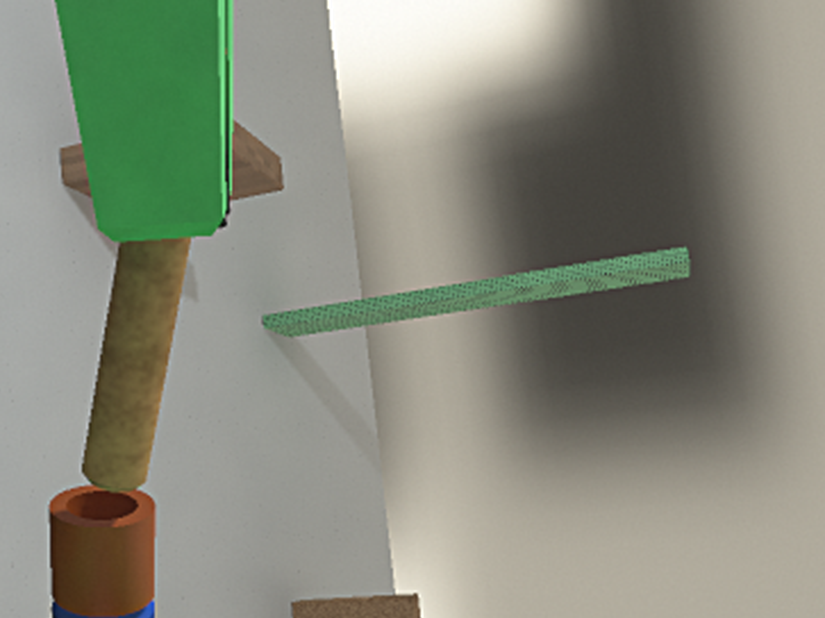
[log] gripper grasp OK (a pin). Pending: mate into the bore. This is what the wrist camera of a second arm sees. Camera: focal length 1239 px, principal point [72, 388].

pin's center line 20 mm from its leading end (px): [149, 274]
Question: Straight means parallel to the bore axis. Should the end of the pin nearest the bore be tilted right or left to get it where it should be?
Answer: right
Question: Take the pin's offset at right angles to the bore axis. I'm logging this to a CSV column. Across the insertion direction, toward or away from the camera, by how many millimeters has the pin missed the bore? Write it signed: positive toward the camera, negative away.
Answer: 2.4
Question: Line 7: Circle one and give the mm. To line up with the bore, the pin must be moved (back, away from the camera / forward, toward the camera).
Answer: Back, away from the camera, 2.4 mm
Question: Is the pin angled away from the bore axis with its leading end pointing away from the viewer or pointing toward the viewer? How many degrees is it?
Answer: 0°
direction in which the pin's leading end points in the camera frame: [-0.15, 0.94, 0.32]
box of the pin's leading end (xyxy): [88, 472, 136, 492]
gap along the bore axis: 3.4 mm
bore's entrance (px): [102, 505]
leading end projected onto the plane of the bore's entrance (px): [112, 515]
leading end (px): [112, 482]
